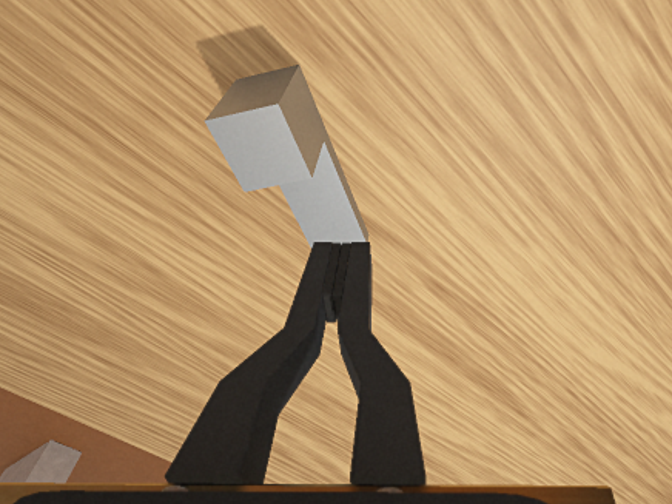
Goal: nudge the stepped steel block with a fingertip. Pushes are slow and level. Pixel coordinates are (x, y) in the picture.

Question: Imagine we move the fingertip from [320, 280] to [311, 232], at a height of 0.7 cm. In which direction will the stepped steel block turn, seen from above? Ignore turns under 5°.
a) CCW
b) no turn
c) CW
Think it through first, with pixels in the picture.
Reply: In the picture, it goes mostly up.
The center of mass is at [289, 151]. Projected to the push's height, it's at [293, 140].
The push's line passes through the center of mass.
Pushing up, through the center of mass, slides it with almost no turn.
Answer: b
